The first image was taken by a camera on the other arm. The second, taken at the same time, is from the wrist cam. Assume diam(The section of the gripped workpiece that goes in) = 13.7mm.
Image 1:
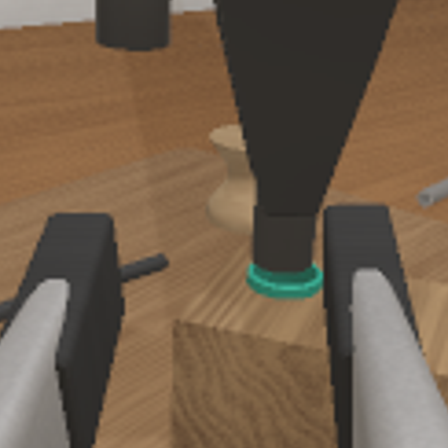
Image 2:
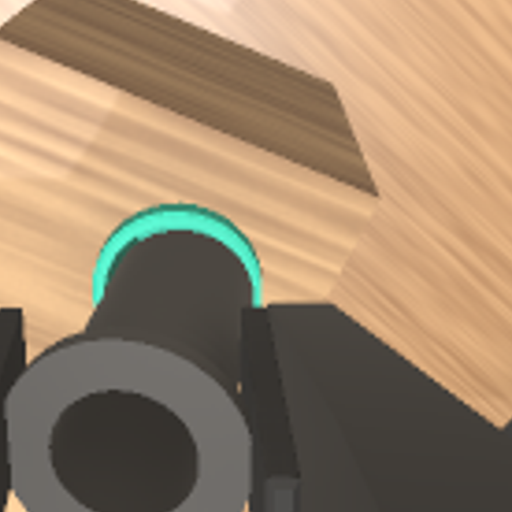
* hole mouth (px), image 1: (285, 270)
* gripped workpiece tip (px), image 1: (281, 258)
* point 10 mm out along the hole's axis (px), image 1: (288, 229)
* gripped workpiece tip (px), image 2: (182, 297)
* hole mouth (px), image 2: (176, 294)
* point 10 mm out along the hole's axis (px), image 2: (170, 338)
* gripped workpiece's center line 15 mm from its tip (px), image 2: (156, 368)
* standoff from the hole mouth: 2.8 mm
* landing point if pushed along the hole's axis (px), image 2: (184, 286)
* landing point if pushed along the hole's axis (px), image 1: (281, 269)

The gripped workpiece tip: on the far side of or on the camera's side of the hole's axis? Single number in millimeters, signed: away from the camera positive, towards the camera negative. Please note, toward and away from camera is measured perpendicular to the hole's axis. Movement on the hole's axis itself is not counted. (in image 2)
-1.0

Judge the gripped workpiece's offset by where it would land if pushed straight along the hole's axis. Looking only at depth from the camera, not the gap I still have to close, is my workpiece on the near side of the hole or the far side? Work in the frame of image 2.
It's on the near side.

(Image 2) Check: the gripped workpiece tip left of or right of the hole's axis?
right

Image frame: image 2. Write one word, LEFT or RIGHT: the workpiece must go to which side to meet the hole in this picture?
LEFT

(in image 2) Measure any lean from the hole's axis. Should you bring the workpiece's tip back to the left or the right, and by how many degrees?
The left, 6°

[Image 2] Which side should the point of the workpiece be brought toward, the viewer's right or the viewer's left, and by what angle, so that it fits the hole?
The viewer's left, 6°

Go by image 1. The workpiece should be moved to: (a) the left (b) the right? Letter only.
b

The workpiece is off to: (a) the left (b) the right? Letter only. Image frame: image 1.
a

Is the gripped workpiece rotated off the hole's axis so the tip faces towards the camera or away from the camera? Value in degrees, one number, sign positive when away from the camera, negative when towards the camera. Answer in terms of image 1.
6

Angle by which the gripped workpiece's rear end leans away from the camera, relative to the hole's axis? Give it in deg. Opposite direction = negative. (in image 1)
-6
